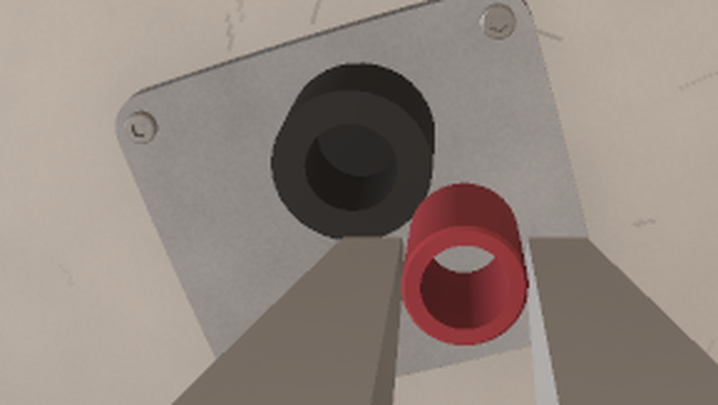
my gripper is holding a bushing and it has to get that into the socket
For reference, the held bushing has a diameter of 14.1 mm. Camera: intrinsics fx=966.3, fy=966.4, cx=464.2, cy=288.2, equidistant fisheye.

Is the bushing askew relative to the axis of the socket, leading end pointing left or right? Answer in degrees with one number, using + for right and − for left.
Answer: +1.1
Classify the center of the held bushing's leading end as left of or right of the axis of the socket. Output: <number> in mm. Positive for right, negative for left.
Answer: +17.0
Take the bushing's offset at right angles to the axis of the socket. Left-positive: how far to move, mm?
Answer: 17.0 mm
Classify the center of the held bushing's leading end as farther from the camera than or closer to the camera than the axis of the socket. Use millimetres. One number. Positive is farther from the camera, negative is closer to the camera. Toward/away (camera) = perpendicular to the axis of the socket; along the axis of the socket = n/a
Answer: -3.3
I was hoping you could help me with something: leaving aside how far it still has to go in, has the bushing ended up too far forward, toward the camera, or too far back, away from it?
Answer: forward
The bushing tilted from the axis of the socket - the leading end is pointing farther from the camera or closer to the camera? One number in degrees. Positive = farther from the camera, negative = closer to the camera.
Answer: +8.7
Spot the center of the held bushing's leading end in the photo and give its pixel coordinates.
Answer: (464, 236)
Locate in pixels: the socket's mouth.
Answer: (351, 168)
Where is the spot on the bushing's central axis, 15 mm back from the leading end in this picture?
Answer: (464, 275)
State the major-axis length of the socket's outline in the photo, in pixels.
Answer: 94 px
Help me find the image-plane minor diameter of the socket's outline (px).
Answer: 86 px
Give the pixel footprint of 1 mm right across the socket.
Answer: 6.5
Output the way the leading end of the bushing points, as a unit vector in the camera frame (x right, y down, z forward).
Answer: [-0.01, -0.35, 0.94]
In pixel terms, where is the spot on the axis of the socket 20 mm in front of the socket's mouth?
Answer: (335, 223)
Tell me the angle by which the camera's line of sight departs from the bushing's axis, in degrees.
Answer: 17.1 degrees
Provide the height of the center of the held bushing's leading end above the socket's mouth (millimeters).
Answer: 25.1 mm
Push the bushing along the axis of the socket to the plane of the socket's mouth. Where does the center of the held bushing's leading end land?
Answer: (464, 164)
